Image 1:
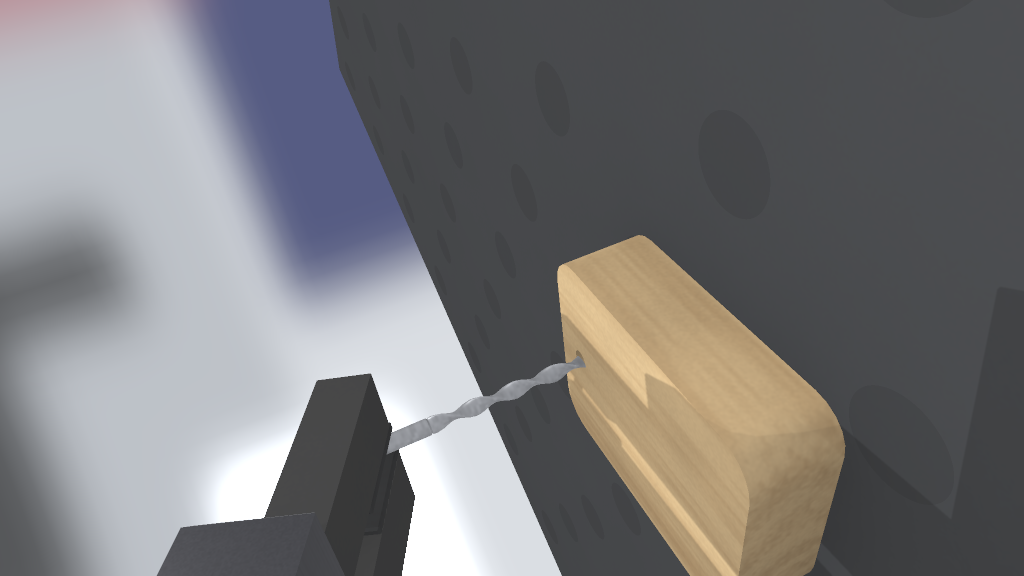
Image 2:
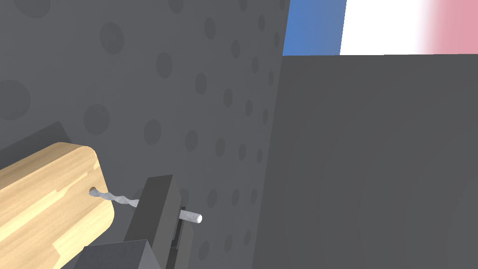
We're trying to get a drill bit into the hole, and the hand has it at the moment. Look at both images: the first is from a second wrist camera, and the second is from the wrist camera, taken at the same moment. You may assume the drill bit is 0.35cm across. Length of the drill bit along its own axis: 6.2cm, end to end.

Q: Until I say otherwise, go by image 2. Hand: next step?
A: Move the drill bit 1 mm up in the image and 1 mm away from the camera. Then slide it straight in.
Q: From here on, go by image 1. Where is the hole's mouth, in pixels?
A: (580, 359)
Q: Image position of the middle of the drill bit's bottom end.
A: (581, 361)
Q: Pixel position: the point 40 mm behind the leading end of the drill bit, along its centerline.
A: (401, 438)
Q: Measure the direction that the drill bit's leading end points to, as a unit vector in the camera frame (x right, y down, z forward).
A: [0.90, -0.35, 0.25]
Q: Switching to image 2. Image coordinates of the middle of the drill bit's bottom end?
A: (91, 192)
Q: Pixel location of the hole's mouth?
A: (92, 190)
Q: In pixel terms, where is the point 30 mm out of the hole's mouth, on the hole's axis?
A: (140, 202)
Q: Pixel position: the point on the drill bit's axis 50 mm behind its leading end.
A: (176, 213)
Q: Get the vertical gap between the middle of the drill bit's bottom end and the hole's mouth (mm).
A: 0 mm
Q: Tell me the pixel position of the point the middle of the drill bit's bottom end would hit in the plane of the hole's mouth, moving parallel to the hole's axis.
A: (91, 191)
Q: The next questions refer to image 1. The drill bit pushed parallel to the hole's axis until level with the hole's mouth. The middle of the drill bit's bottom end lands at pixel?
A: (582, 361)
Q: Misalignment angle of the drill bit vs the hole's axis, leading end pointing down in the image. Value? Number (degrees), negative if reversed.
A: 0
